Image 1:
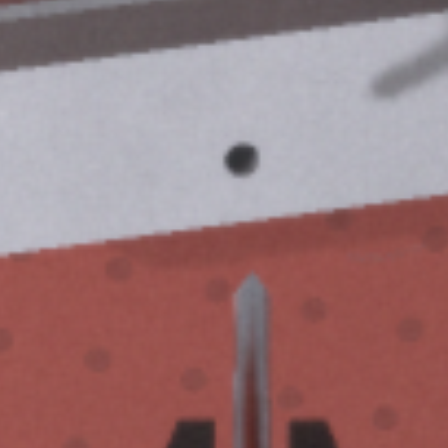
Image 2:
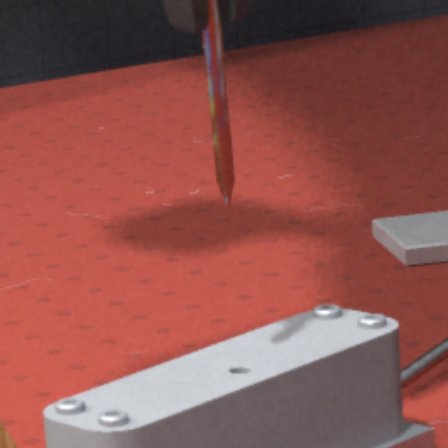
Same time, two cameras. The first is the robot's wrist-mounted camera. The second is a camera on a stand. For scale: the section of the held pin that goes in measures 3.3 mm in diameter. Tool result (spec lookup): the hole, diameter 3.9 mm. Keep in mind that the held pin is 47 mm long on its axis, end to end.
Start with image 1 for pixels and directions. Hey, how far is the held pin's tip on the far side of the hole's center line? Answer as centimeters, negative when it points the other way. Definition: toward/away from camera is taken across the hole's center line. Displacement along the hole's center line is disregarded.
0.03

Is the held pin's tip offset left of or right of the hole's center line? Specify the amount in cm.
0.06 cm left

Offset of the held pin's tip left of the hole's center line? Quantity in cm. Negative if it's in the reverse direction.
0.06

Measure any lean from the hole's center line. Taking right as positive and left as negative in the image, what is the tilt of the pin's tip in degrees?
3.1°
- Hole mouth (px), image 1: x=243, y=160
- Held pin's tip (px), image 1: x=252, y=274
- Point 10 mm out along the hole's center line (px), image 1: x=247, y=192
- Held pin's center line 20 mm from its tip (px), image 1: x=252, y=373
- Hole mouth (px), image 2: x=240, y=369
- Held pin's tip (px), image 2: x=228, y=206
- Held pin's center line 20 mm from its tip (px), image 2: x=218, y=99
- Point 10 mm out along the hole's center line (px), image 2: x=236, y=317
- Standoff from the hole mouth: 3.09 cm
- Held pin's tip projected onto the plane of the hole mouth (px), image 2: x=239, y=370
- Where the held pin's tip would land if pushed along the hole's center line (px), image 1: x=238, y=163
